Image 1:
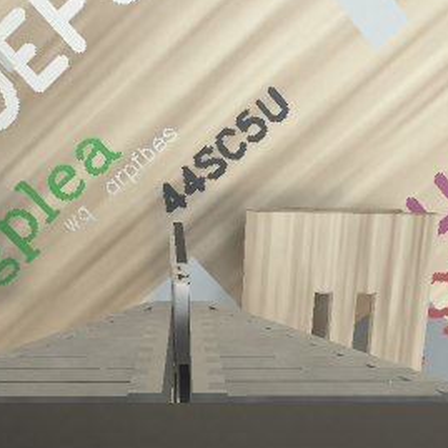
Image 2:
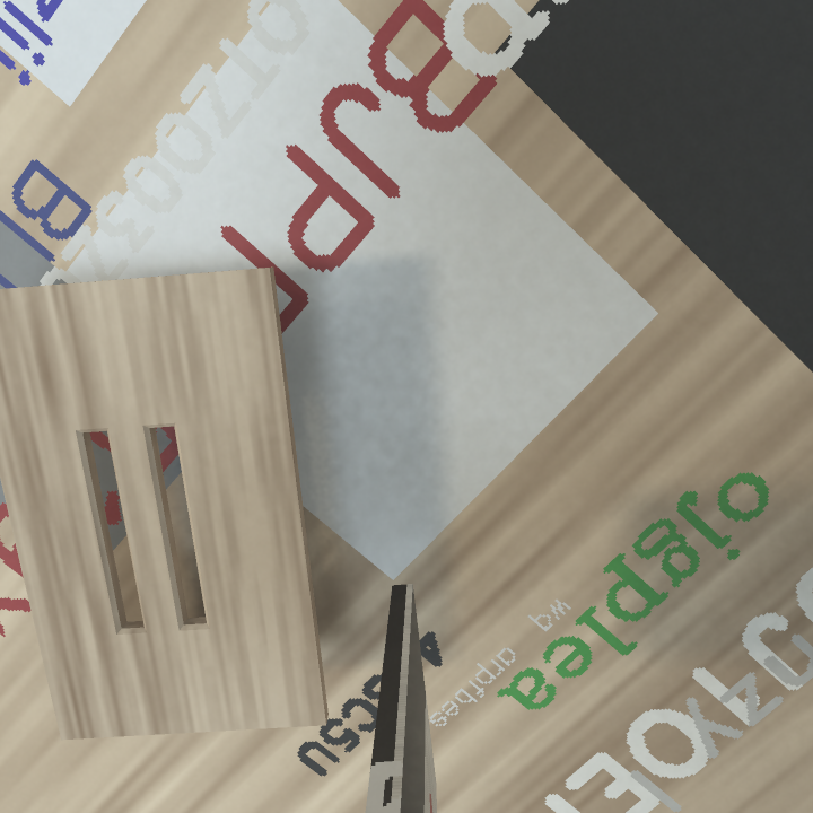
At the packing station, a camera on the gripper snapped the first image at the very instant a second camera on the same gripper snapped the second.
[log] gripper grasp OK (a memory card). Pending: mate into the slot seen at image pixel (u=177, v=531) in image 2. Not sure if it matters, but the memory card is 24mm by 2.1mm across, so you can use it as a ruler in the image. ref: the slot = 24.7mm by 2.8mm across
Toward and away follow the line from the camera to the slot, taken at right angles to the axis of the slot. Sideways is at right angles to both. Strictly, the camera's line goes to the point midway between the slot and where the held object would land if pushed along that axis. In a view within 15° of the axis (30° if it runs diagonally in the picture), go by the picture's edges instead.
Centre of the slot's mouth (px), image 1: (317, 357)
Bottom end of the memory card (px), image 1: (176, 291)
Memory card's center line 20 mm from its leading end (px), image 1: (180, 335)
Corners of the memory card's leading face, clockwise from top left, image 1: (169, 222), (182, 222), (183, 356), (171, 357)
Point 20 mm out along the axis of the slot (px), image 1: (336, 404)
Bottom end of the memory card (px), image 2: (415, 687)
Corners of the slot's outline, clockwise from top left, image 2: (147, 429), (172, 427), (205, 625), (182, 627)
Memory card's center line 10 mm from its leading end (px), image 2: (412, 763)
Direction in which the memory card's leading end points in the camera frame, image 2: [0.04, -0.21, 0.98]
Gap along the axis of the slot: 9.2 mm
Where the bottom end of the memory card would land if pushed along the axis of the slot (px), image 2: (415, 635)
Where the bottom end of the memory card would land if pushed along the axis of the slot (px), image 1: (176, 275)

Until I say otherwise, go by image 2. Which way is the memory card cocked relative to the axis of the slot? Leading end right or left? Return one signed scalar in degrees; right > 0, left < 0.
1

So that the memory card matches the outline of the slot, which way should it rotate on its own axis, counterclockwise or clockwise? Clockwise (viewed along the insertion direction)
Clockwise

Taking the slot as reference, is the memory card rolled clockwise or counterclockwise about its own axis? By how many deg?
Counterclockwise, 2°

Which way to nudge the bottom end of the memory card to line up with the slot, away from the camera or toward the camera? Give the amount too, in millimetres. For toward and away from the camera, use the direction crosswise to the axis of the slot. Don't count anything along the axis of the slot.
Toward, 2.9 mm

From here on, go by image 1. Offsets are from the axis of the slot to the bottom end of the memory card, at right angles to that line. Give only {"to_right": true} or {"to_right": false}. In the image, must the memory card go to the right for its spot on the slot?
{"to_right": true}

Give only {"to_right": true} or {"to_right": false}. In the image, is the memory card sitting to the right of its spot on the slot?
{"to_right": false}
